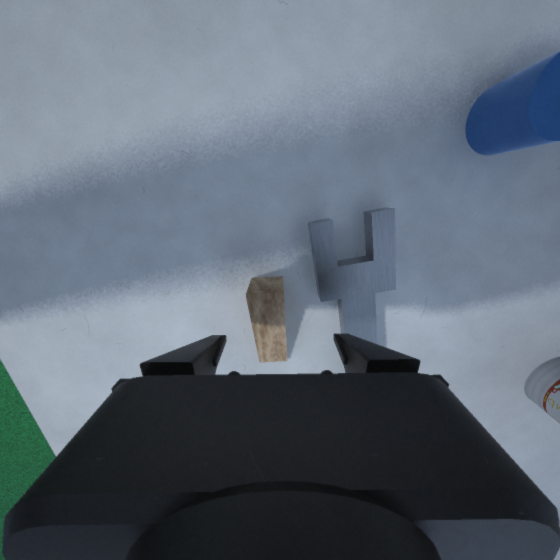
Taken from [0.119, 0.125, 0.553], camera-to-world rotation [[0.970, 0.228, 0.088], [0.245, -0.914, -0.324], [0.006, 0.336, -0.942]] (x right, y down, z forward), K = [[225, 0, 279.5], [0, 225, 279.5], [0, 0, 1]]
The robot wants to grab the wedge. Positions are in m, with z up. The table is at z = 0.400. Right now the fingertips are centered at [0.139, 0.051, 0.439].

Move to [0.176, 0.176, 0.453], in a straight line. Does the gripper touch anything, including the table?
No

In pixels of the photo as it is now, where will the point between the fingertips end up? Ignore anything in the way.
[462, 95]

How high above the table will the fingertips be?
0.053 m

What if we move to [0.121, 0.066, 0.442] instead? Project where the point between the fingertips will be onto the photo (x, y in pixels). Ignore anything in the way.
[256, 310]

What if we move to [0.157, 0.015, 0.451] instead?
[294, 405]

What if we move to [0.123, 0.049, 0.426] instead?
[255, 323]
